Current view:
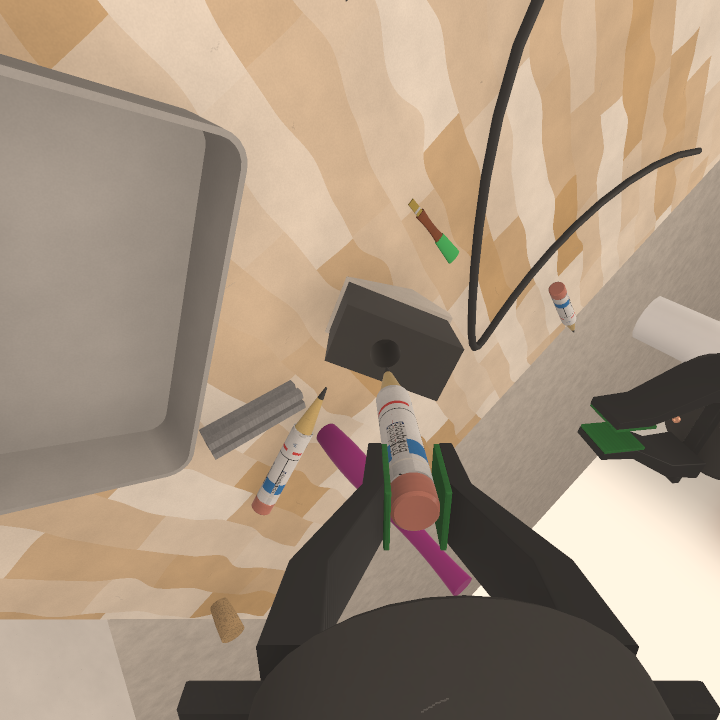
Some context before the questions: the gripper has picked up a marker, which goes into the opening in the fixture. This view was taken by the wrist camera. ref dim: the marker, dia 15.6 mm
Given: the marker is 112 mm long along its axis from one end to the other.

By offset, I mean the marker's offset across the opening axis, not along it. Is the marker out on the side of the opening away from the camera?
Yes
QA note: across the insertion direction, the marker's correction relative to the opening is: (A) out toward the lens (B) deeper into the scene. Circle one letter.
A
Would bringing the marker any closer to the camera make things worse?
No
